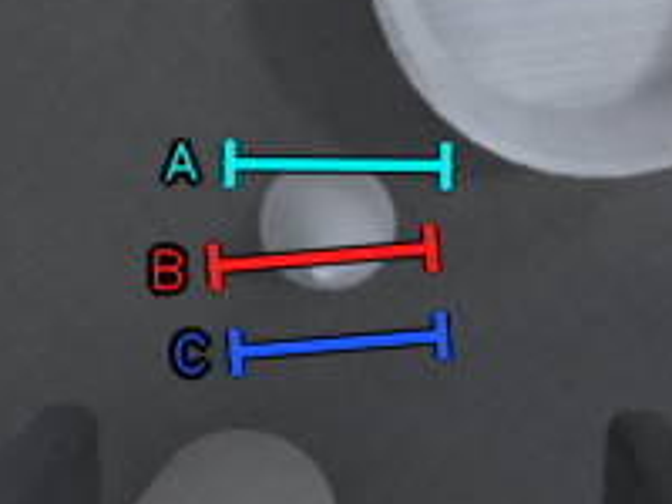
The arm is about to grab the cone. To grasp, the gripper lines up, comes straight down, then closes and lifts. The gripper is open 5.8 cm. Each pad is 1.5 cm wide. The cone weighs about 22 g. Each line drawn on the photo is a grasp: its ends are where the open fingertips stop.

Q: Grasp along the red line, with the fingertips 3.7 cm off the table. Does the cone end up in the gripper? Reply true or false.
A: true
